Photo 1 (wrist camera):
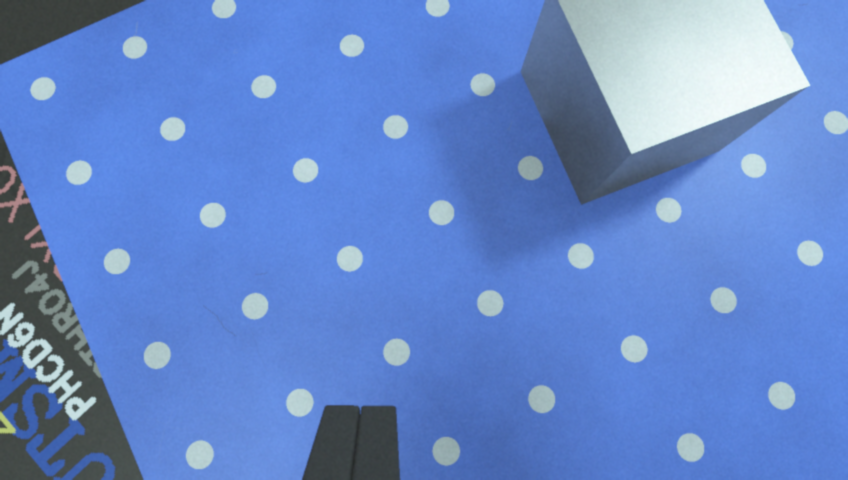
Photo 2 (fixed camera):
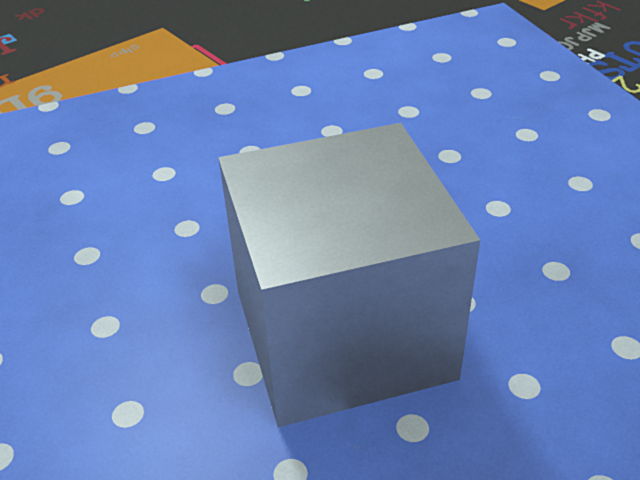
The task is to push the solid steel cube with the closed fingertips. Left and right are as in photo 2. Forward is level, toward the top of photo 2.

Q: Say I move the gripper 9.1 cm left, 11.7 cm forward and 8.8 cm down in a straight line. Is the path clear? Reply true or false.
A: false
